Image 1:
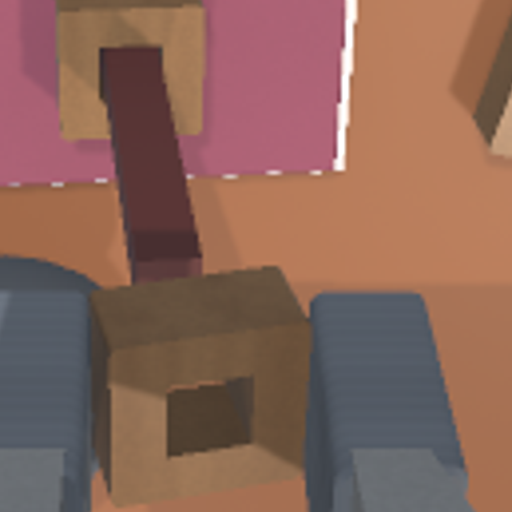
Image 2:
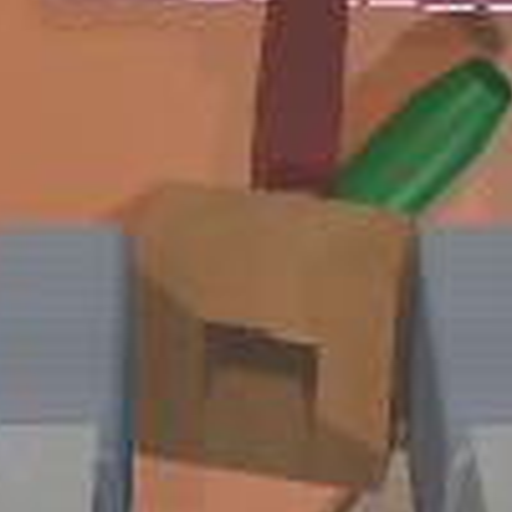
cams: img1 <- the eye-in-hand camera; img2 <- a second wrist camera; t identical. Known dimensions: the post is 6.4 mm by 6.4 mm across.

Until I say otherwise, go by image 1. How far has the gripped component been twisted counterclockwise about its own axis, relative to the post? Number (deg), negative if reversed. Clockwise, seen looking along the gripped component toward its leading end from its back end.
0
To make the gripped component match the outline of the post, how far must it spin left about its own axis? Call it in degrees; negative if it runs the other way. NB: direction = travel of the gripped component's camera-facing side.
0
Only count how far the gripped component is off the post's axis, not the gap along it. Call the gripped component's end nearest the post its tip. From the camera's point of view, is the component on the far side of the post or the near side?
The near side
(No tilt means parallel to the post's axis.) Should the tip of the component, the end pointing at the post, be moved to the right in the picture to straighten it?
Yes
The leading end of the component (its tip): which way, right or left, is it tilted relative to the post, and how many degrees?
Left, 8°
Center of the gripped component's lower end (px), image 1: x=183, y=354
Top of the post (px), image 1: x=169, y=287
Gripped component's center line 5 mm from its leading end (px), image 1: x=198, y=389
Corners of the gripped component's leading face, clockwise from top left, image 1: x=87, y=288, x=280, y=262, x=272, y=415, x=90, y=444
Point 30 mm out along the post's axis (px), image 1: x=207, y=501
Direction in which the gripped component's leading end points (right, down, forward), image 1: [-0.23, -0.53, 0.82]
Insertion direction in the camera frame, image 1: [-0.09, -0.54, 0.84]
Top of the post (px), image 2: x=295, y=156
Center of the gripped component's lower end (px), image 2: x=286, y=296
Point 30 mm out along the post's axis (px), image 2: x=270, y=424
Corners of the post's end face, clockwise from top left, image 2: x=252, y=117, x=340, y=121, x=337, y=194, x=251, y=189
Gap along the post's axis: 13.8 mm
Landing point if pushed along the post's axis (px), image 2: x=296, y=183
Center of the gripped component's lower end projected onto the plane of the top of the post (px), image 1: x=168, y=266
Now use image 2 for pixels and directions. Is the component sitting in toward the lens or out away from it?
out
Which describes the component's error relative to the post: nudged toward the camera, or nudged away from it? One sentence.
It's nudged away from the camera.
